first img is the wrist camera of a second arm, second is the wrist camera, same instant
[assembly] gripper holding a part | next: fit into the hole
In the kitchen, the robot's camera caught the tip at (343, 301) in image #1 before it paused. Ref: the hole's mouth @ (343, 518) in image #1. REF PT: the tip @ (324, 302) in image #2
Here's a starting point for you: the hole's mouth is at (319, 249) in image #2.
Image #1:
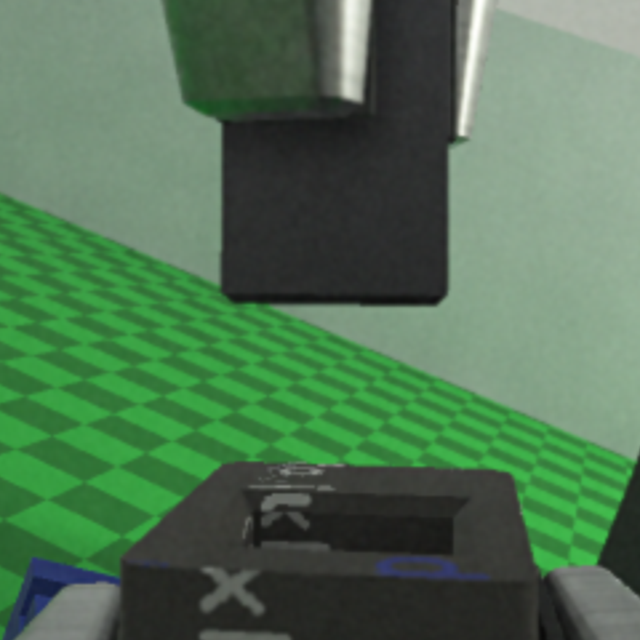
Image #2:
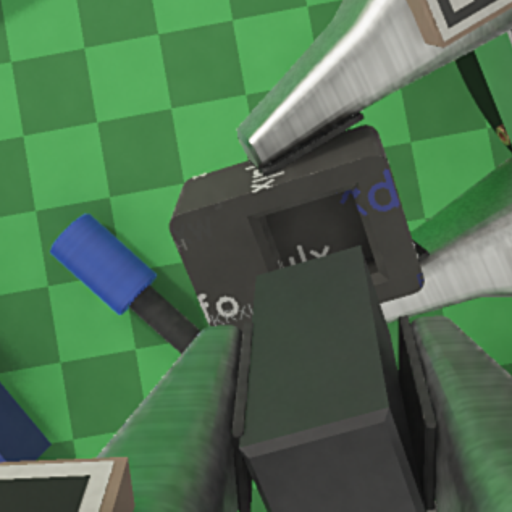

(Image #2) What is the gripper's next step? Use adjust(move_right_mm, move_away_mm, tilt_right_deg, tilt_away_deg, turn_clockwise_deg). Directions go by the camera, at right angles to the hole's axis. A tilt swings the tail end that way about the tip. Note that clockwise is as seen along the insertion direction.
adjust(-0.1, -0.1, 0, 0, 0)
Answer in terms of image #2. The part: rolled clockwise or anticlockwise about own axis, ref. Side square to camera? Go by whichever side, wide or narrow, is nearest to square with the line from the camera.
anticlockwise
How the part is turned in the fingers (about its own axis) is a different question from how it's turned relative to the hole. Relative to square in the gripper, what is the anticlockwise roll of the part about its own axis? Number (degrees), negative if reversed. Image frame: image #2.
15.6
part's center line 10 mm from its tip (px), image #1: (344, 171)
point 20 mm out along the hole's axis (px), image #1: (345, 258)
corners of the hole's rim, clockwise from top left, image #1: (253, 493), (453, 500), (453, 550), (214, 540)
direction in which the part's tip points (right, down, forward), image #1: [-0.01, 1.00, -0.01]
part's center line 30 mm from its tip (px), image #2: (334, 450)
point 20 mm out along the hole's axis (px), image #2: (324, 314)
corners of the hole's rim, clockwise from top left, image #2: (257, 221), (352, 192), (379, 276), (288, 302)
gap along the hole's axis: 16.7 mm
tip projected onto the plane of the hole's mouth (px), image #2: (320, 249)
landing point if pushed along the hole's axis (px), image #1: (341, 519)
